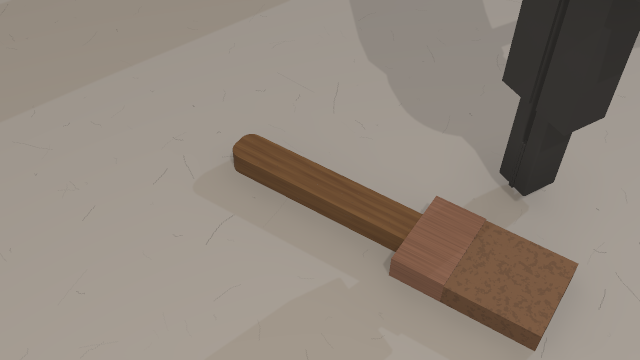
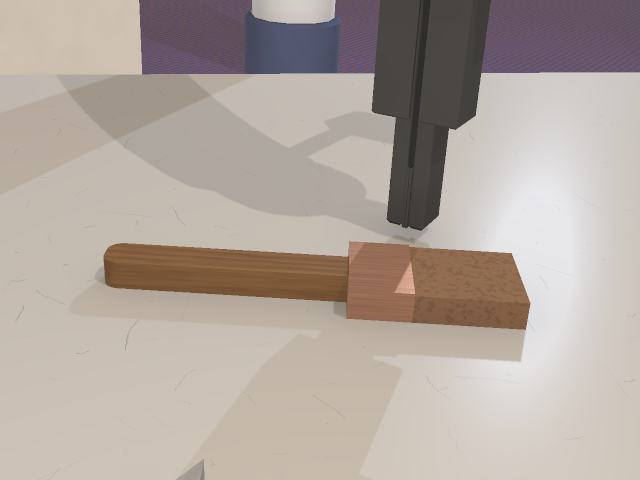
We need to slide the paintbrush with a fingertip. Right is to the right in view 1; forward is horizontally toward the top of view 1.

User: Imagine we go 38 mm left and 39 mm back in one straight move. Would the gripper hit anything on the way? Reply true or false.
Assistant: true
